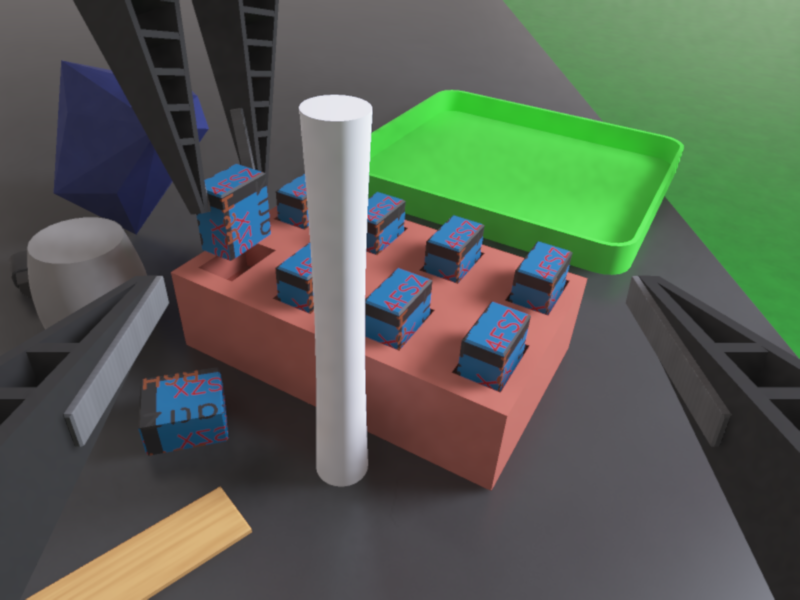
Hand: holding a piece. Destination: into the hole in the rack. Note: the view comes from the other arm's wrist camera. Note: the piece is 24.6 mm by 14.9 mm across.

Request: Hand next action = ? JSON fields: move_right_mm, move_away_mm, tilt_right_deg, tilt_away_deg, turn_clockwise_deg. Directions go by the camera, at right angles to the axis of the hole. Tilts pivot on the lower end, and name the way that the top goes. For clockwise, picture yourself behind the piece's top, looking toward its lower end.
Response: {"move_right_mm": -0.7, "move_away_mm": -0.5, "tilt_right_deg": 0, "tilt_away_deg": 0, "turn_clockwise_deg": 0}
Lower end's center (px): (237, 243)
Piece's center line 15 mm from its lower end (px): (233, 210)
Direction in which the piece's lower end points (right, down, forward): [-0.04, 0.80, 0.60]
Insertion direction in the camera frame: [-0.04, 0.80, 0.60]
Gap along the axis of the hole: 7 mm
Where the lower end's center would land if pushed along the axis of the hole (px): (239, 258)
